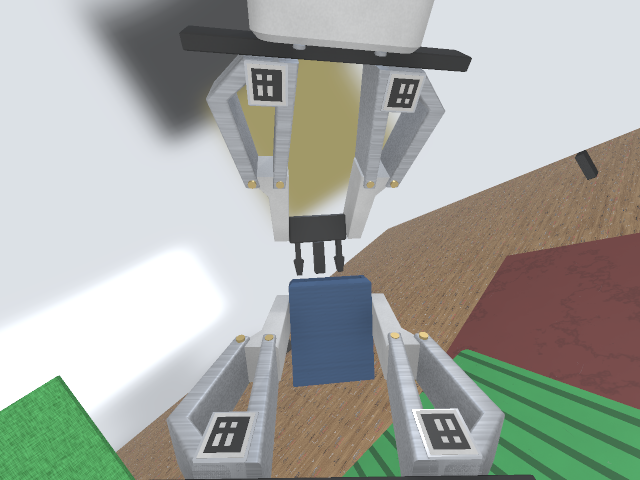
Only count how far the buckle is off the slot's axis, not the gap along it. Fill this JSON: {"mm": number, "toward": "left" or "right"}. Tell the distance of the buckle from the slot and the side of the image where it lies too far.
{"mm": 9.2, "toward": "left"}

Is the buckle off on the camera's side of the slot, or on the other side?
the other side

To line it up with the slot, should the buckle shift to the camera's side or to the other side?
the camera's side
